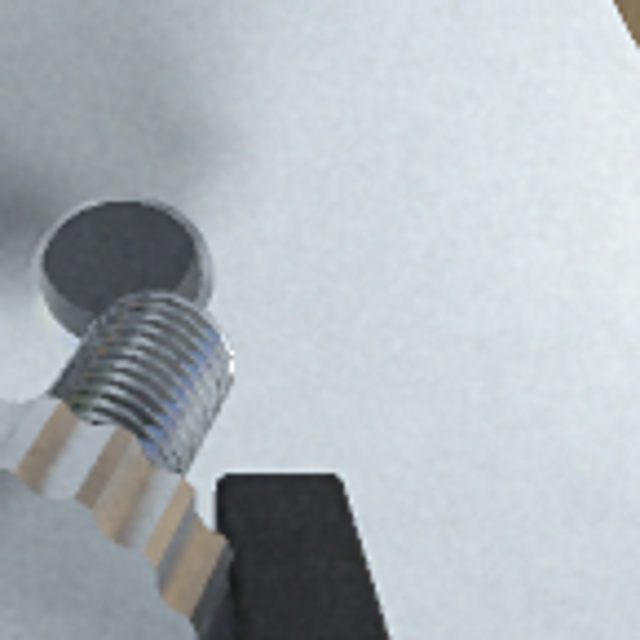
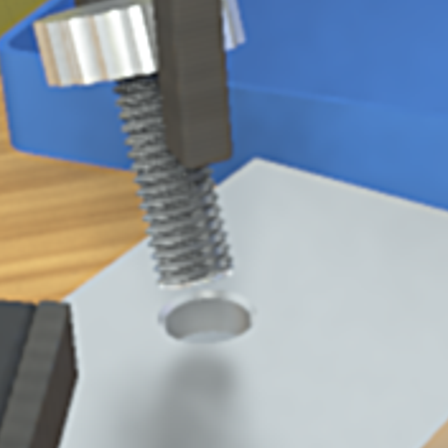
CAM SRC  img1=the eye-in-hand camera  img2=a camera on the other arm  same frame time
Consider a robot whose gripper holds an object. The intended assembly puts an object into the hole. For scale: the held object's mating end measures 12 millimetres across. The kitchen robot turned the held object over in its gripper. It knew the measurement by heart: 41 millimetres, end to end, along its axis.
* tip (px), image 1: (163, 354)
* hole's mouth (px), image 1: (121, 280)
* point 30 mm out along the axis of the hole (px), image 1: (145, 461)
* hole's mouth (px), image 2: (207, 316)
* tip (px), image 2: (196, 277)
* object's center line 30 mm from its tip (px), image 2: (150, 78)
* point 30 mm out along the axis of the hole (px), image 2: (195, 140)
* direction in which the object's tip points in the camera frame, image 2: [0.21, 0.93, 0.29]
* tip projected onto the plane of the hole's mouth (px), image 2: (200, 329)
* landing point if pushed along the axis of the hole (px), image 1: (155, 304)
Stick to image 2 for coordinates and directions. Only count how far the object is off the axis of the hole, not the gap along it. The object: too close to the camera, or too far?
Too close
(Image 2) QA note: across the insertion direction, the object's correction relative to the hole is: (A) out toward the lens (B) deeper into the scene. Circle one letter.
B
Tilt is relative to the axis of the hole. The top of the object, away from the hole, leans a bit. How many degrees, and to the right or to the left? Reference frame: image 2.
9° to the left
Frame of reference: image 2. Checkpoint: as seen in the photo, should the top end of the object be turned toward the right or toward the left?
right
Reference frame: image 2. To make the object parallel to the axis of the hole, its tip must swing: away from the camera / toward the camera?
away
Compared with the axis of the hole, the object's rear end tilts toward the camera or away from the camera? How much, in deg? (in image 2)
away, 18°
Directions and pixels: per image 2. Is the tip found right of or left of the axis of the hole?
left
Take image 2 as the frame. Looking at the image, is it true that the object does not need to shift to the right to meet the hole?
No
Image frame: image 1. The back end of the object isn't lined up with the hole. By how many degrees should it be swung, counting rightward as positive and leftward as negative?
+20°
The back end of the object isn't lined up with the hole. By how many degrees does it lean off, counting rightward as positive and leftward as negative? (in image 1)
-20°
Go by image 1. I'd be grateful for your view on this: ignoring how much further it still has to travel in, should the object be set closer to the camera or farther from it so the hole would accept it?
closer
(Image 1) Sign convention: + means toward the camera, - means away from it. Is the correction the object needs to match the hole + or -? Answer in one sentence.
The correction is +.
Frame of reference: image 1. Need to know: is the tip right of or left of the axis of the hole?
right
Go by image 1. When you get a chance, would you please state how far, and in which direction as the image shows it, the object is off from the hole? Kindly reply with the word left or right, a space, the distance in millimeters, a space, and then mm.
right 2.4 mm
